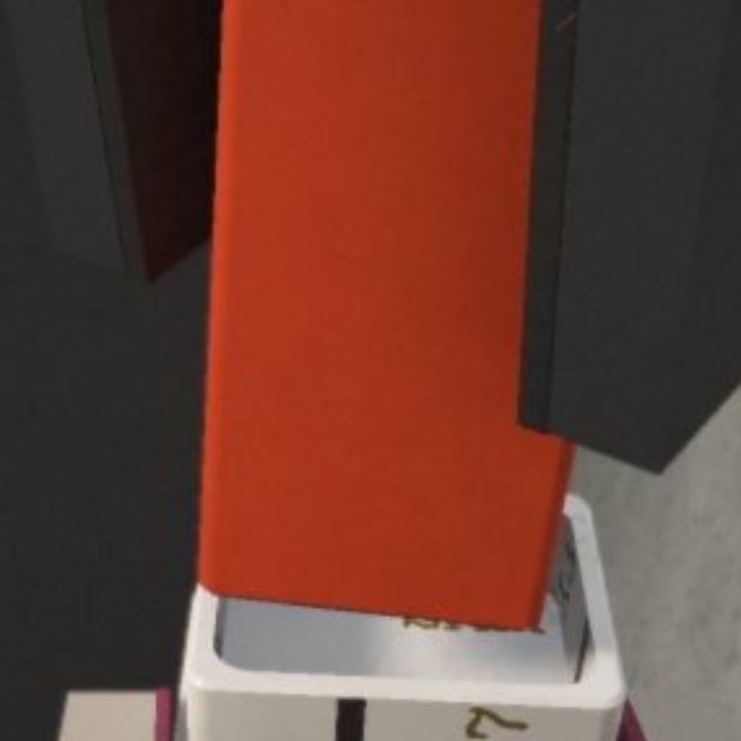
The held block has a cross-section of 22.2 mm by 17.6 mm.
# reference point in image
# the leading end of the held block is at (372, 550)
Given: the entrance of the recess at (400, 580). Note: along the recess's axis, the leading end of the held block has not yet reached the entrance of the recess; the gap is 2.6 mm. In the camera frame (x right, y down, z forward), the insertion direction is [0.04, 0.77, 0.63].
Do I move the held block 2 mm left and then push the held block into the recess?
Not yet. That move goes the wrong way. Swing the held block's back end 2° left and 5° to the near side, pivoting on its tip. Turn it 4° counterclockwise, as seen from its back end. Move the held block 2 mm right. Then guide it straight in.
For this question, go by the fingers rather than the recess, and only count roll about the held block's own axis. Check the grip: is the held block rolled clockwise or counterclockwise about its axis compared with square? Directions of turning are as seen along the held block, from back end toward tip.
counterclockwise
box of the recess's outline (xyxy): [209, 491, 601, 687]
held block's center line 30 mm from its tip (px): (425, 112)
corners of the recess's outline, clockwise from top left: (230, 491), (568, 502), (601, 687), (209, 669)
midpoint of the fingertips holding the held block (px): (396, 286)
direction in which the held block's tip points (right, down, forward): [-0.01, 0.83, 0.56]
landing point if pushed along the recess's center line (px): (370, 580)
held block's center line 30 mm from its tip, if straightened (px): (403, 128)
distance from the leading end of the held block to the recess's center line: 2 mm
